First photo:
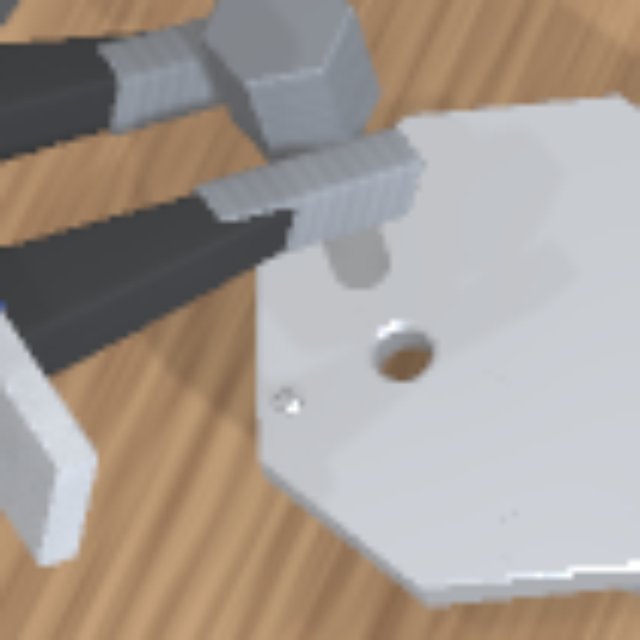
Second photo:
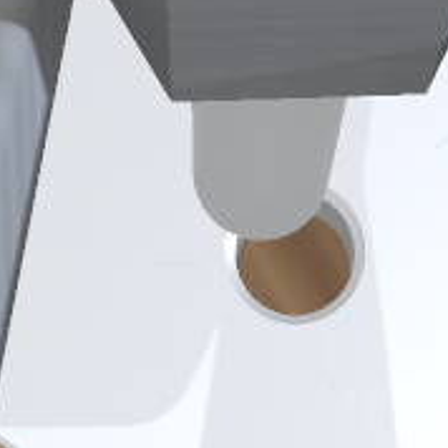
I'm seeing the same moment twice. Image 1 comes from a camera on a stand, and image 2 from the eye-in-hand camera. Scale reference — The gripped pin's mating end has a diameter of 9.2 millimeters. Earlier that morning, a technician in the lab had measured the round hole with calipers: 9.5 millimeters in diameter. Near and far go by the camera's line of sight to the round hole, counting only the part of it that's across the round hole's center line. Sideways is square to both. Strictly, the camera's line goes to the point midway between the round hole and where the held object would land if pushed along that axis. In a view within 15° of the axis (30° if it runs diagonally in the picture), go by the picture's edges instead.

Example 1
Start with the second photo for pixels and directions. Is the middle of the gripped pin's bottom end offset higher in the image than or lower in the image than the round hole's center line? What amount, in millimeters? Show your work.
Tip at (261, 171), round hole at (295, 249)
Gap along the axis ≈ 24.9 mm
Pushed straight in, it lands at (257, 258)
Its miss has a component of 9.2 px down in the image
Scale that way ≈ 13.25 px/mm
Offset = 9.2 / 13.25 = 0.7 mm
Answer: 0.7 mm lower
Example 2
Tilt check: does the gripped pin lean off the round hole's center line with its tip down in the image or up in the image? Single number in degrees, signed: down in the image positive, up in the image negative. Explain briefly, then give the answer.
Tip at (261, 171)
30 mm back along its center line: (276, 20)
If it were straight, that would be at (268, 17)
The difference has a component of 2.4 px down in the image
At about 18.05 px/mm, that's 2.4 / 18.05 = 0.1 mm
Its rear end leans asin(0.1 / 30) = 0° that way
Answer: 0
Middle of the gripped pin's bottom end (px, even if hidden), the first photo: (361, 265)
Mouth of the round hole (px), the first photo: (402, 352)
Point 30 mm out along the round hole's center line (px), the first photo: (370, 259)
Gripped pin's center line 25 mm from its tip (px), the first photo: (333, 184)
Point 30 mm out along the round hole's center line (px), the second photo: (308, 139)
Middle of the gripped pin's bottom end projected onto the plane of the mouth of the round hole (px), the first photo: (388, 341)
